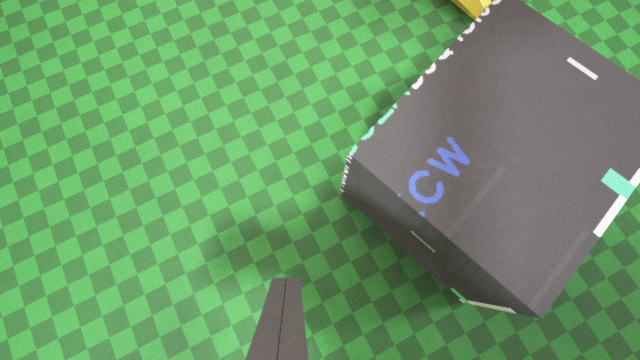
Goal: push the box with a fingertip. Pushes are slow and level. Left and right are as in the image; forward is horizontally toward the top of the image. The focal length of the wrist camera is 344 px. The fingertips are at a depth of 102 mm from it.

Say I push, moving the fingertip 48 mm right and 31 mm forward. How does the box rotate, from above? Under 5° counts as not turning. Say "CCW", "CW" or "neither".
neither
